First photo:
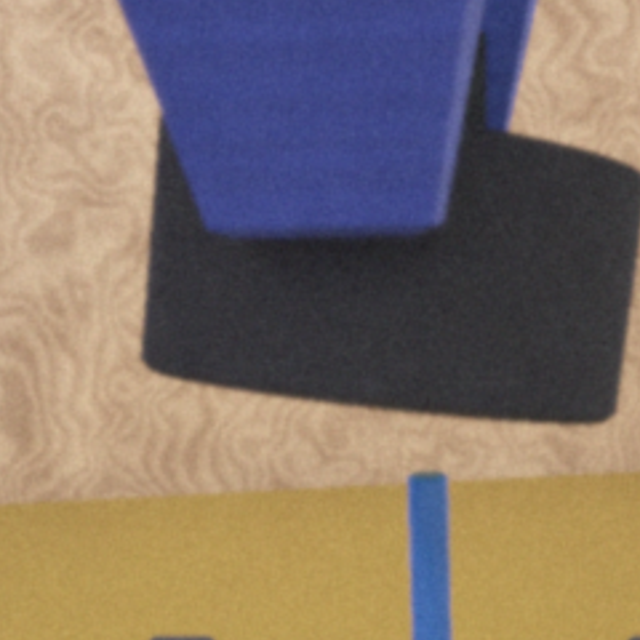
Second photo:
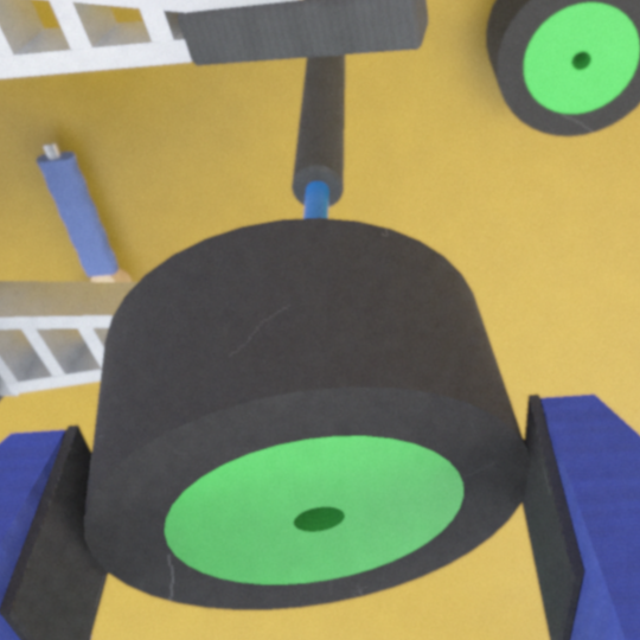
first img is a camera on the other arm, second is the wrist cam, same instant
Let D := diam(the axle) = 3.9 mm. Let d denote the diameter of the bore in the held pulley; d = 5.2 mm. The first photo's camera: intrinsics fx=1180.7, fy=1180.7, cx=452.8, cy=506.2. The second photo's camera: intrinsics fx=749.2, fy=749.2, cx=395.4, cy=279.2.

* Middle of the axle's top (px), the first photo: (427, 473)
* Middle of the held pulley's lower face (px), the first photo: (381, 393)
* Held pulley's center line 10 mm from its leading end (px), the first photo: (392, 285)
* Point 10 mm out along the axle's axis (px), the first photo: (424, 369)
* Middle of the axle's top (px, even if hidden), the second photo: (308, 333)
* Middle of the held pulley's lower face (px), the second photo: (300, 352)
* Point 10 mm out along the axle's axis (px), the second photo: (304, 389)
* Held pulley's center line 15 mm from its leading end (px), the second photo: (312, 461)
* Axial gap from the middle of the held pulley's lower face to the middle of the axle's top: 8 mm
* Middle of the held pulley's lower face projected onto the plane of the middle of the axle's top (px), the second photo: (303, 309)
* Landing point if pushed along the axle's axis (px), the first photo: (383, 474)
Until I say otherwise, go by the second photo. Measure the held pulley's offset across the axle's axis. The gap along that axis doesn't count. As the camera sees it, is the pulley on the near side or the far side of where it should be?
the near side
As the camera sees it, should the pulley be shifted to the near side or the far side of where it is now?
the far side
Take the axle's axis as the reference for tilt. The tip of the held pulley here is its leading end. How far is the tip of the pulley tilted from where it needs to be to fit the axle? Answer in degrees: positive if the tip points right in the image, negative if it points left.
-8°
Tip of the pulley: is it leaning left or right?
Left.
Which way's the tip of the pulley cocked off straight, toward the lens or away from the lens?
Toward
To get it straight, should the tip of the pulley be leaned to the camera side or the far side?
Lean it 6° to the far side.
